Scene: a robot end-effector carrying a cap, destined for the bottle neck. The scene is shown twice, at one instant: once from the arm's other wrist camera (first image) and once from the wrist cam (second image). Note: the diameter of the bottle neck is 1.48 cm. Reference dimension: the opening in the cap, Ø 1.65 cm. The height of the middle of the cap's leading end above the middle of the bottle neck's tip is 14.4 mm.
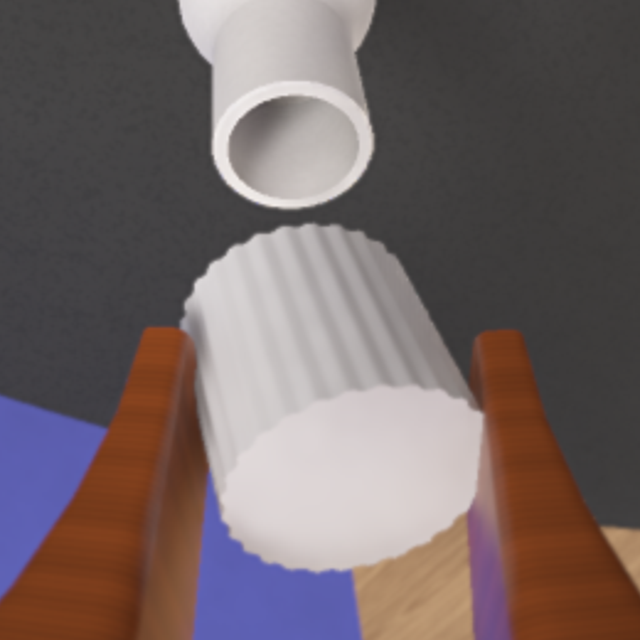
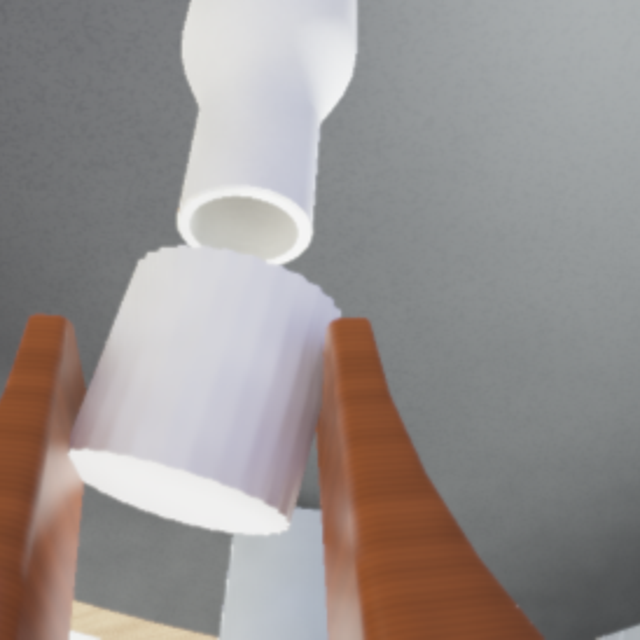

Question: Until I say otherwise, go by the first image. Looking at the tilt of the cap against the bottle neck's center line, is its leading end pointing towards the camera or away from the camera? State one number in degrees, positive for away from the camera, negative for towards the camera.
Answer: 6
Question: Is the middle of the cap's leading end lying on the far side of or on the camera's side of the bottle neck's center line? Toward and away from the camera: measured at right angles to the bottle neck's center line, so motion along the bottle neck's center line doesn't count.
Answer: Far side
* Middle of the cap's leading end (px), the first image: [297, 319]
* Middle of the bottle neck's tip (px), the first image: [293, 149]
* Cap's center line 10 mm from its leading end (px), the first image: [326, 396]
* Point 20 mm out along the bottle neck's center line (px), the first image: [311, 304]
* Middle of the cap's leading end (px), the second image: [237, 302]
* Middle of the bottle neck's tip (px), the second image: [243, 230]
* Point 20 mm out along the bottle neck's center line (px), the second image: [220, 389]
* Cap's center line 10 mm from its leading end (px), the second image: [206, 396]
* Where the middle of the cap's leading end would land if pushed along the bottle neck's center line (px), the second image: [253, 187]
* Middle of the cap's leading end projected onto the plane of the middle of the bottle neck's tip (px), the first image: [287, 211]
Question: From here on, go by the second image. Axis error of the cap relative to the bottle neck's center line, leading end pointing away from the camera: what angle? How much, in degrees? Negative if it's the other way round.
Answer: -7
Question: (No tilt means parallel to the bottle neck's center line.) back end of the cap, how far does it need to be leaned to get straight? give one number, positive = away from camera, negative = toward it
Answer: -7°
